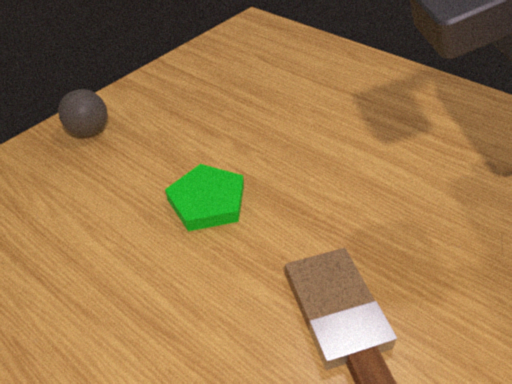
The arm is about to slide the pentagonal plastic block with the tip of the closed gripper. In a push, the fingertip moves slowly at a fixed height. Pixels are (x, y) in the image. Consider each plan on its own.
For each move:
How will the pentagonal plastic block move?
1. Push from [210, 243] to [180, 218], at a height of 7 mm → It slides, and turns clockwise by about 25° (seen from above).
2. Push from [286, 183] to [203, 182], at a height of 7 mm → It slides, and turns counterclockwise by about 35° (seen from above).
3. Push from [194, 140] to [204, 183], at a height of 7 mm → It slides along with almost no turn.
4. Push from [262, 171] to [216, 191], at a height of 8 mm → It slides along with almost no turn.
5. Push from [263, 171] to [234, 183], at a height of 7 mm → It slides along with almost no turn.
